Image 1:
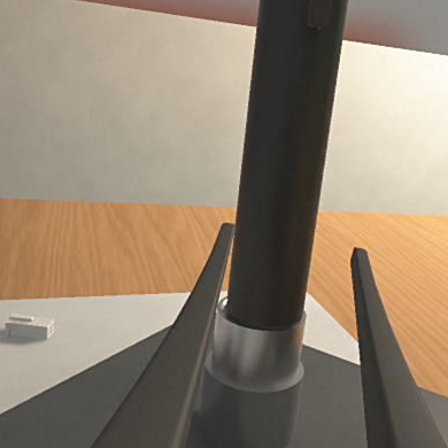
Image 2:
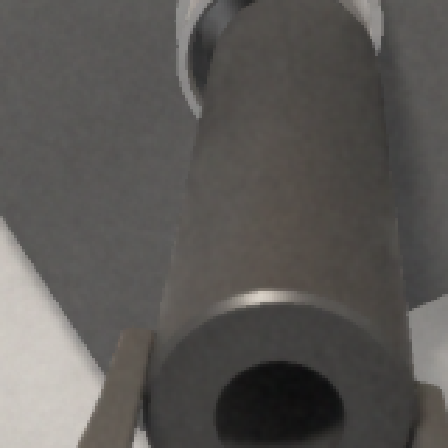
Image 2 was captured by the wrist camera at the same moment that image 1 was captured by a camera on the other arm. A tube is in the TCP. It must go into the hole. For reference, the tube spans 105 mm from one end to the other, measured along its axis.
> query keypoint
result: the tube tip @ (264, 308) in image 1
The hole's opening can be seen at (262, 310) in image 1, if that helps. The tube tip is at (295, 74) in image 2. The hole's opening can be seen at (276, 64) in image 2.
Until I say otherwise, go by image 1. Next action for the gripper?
Shift the tube 0.9 mm left and 3.1 mm away from the camera. Then slide it straight in.
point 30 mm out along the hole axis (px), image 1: (272, 228)
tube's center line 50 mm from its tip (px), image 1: (283, 165)
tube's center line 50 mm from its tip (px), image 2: (289, 197)
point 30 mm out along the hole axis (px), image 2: (270, 128)
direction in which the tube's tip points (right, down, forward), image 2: [0.01, -0.43, 0.90]
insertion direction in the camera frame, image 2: [0.01, -0.43, 0.90]
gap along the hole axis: 2.1 mm
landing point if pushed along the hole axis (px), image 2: (295, 70)
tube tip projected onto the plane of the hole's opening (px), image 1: (264, 314)

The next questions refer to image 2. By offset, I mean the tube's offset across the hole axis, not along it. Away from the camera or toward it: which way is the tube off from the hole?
away

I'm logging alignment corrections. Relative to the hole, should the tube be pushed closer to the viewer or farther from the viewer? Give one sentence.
It should be pushed closer to the viewer.
